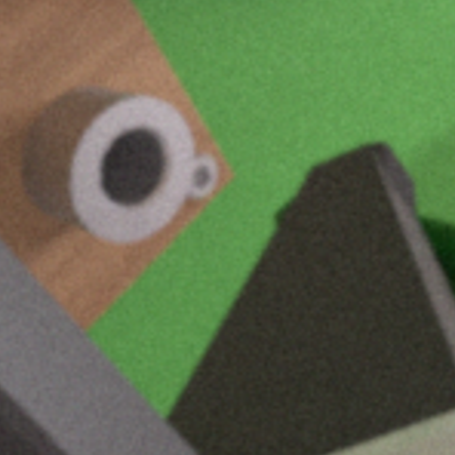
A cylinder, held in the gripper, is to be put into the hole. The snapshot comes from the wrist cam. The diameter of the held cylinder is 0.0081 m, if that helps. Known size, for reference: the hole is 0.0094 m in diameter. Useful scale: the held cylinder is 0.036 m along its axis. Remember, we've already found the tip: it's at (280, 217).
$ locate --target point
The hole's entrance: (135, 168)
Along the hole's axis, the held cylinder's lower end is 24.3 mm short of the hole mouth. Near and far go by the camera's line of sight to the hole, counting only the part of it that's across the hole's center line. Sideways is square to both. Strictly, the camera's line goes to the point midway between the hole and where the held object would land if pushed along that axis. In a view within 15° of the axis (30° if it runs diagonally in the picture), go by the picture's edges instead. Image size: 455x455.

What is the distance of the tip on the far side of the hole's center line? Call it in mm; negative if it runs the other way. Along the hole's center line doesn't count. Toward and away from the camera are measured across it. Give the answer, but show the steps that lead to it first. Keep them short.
Tip at (280, 217), hole at (135, 168)
Gap along the axis ≈ 24.3 mm
Pushed straight in, it lands at (161, 180)
Its miss has a component of 28.8 px away from the camera
Scale that way ≈ 6.59 px/mm
Offset = 28.8 / 6.59 = 4.4 mm
Final answer: 4.4
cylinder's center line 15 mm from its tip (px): (372, 245)
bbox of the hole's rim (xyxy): [101, 130, 167, 207]
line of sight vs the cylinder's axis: 41 deg
